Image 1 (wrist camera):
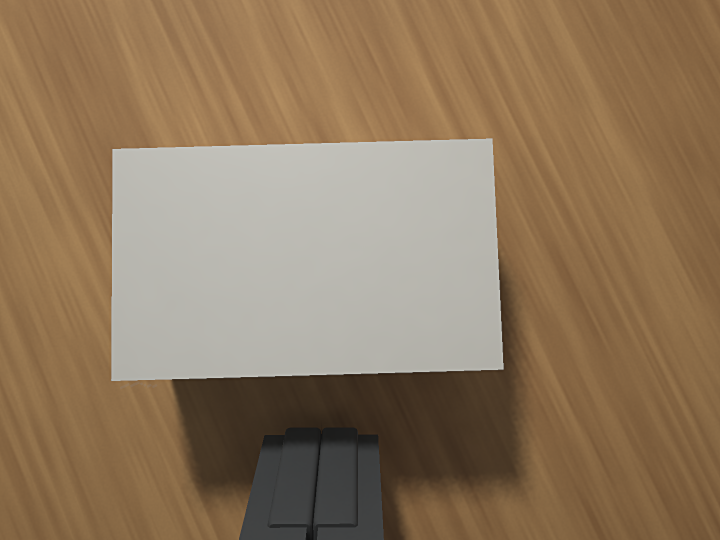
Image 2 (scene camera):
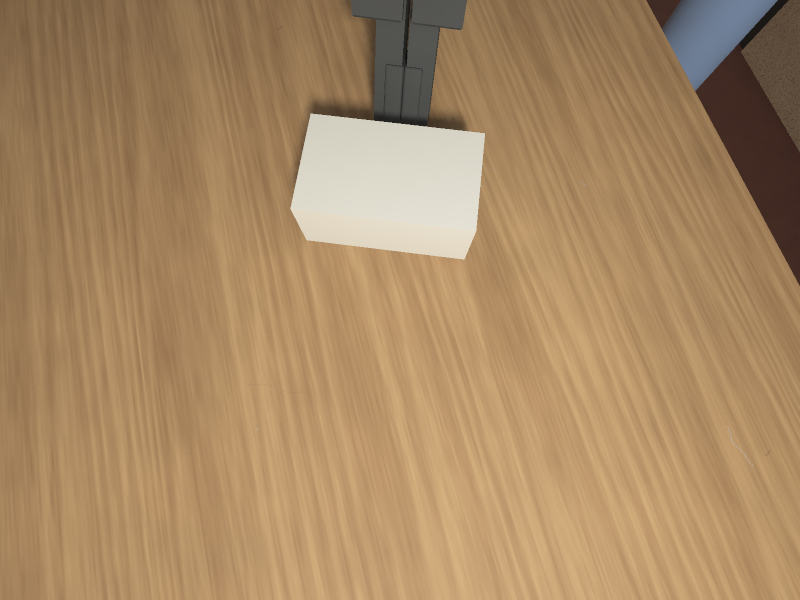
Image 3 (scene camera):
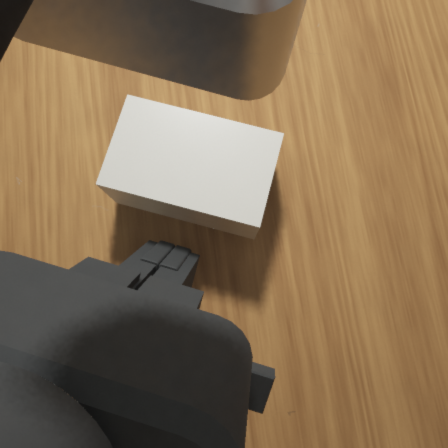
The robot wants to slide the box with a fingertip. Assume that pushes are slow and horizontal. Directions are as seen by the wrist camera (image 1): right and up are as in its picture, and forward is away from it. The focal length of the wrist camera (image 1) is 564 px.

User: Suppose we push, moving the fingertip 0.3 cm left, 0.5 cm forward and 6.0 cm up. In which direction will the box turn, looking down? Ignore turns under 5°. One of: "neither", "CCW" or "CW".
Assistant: neither

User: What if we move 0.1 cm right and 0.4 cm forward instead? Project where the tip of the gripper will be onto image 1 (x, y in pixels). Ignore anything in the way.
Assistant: (325, 457)
